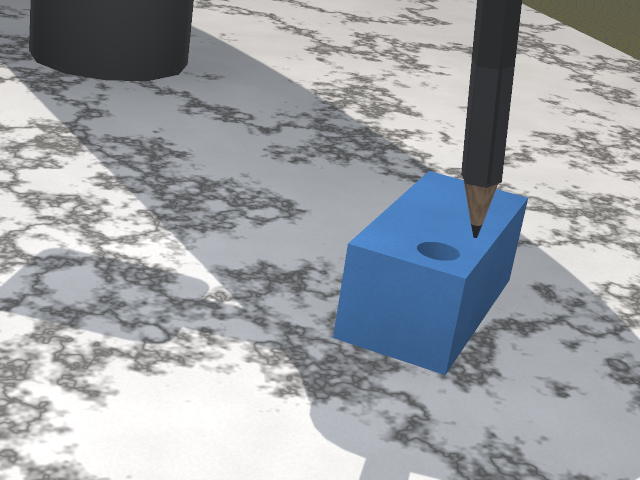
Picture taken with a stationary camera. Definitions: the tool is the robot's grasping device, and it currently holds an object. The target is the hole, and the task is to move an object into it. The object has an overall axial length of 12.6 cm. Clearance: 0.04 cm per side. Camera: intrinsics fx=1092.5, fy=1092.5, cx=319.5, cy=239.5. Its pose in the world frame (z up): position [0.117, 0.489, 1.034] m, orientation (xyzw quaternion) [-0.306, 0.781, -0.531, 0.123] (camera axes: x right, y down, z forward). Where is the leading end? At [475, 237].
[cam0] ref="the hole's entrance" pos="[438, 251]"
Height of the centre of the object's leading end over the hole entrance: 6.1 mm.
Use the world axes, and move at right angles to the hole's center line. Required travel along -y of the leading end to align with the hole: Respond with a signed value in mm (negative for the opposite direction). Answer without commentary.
-3.6

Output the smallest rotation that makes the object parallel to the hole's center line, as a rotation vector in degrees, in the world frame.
[9, -2, 0]

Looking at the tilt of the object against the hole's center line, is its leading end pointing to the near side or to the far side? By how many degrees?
Far side, 7.0°

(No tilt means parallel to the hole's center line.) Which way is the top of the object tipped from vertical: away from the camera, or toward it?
toward

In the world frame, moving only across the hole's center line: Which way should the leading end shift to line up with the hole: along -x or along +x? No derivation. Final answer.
+x

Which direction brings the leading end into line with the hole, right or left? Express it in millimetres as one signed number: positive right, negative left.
-8.7

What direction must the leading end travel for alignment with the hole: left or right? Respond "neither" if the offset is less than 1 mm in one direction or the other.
Left

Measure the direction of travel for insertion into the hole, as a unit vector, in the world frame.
[0.00, 0.00, -1.00]

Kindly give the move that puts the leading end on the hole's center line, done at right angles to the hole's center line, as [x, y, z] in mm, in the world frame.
[7.9, 3.6, 0.0]

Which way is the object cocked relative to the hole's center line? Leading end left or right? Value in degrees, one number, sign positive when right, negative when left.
5.4
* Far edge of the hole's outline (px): [440, 242]
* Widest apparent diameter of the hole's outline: 43 px
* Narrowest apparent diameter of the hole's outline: 17 px
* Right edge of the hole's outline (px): [459, 255]
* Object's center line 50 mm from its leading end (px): [493, 54]
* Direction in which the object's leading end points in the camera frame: [-0.02, 0.87, 0.50]
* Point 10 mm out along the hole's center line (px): [445, 216]
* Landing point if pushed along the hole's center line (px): [470, 258]
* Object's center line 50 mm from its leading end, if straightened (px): [514, 49]
